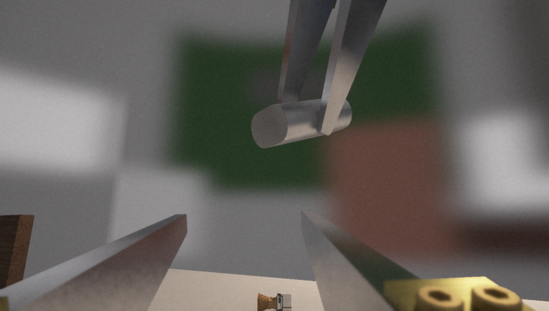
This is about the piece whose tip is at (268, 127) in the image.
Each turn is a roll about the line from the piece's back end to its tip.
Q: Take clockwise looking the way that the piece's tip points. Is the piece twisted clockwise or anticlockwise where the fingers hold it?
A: Clockwise
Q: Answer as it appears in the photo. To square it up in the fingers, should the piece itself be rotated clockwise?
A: Yes
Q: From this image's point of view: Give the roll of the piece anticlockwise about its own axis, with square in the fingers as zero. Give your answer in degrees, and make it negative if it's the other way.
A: 23
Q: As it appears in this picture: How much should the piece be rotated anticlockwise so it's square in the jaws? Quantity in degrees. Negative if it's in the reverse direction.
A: -23
